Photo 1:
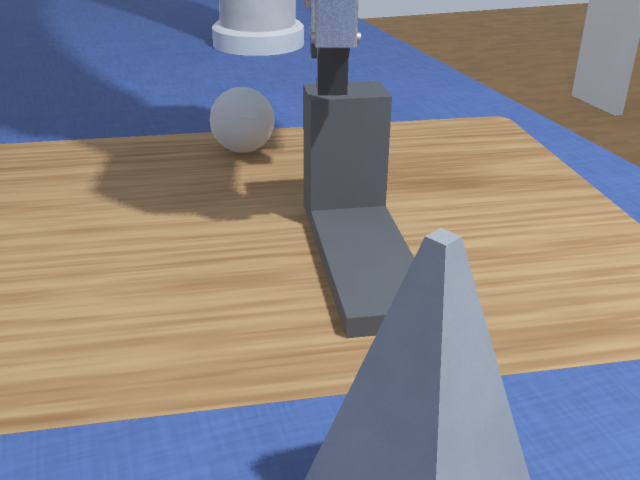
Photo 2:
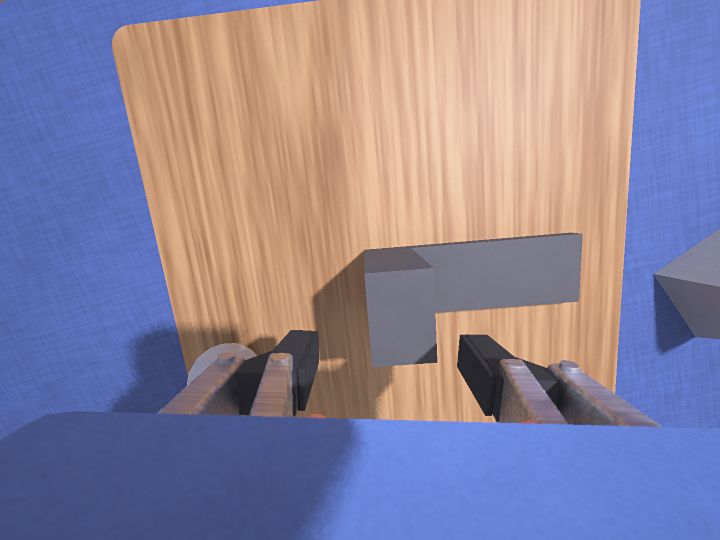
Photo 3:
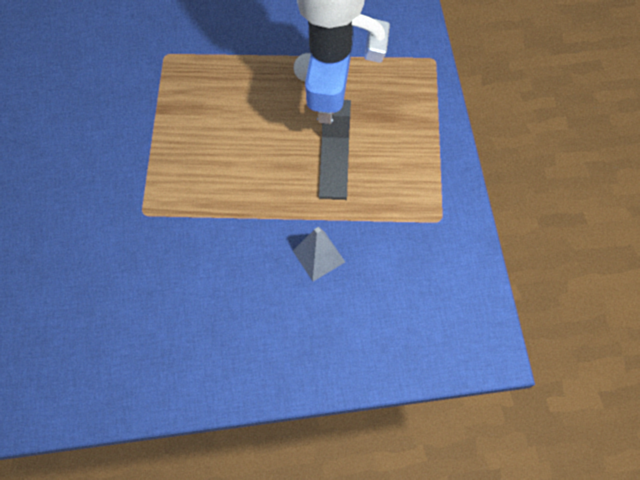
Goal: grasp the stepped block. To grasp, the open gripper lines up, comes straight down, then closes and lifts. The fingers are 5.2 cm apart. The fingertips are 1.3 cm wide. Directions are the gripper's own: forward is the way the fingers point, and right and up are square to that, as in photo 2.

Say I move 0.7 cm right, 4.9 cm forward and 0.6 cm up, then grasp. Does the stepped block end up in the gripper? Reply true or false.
true

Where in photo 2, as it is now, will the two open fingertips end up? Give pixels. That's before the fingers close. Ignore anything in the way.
(346, 296) and (444, 298)

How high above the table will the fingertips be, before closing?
2.6 cm

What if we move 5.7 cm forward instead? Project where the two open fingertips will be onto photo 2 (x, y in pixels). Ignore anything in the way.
(333, 301) and (427, 303)

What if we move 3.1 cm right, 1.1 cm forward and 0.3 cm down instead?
(398, 344) and (526, 347)
